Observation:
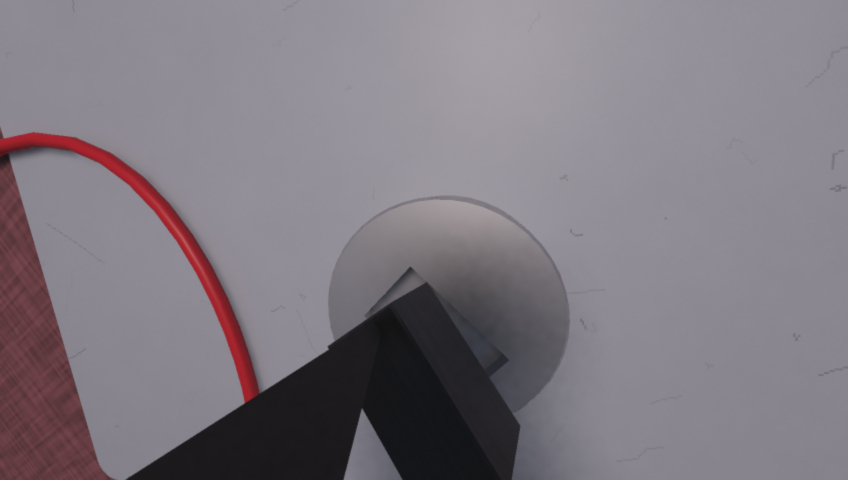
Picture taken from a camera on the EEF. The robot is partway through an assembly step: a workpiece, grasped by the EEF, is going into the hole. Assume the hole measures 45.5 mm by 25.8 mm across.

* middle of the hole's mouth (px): [434, 337]
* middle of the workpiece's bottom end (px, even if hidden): [440, 366]
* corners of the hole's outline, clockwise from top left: [410, 266], [509, 360], [456, 404], [363, 315]
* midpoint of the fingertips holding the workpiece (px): [430, 398]
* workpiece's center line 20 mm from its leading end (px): [406, 412]
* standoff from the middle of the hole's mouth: 23.3 mm
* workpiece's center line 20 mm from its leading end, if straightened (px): [427, 422]
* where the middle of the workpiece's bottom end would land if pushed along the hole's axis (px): [449, 328]
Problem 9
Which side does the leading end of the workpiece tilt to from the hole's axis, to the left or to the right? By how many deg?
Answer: right, 12.9°
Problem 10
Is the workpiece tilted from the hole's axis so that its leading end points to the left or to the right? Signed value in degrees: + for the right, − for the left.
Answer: 12.9
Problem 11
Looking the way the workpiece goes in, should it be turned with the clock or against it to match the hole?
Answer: Against it
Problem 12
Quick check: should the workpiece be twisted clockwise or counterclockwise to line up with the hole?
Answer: counterclockwise
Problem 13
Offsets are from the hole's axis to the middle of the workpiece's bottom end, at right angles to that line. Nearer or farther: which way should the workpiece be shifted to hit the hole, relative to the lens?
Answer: Farther
